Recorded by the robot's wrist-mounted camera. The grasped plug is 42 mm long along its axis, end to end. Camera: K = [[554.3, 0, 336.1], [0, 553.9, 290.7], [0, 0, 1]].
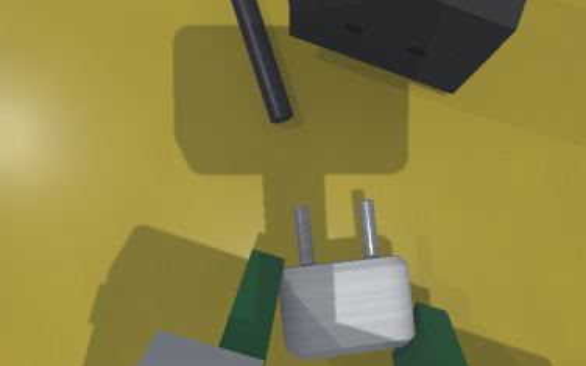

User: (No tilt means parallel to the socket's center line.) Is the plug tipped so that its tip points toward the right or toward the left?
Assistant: Its tip points toward the left.
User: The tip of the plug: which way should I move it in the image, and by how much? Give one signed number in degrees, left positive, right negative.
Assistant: -24.4°
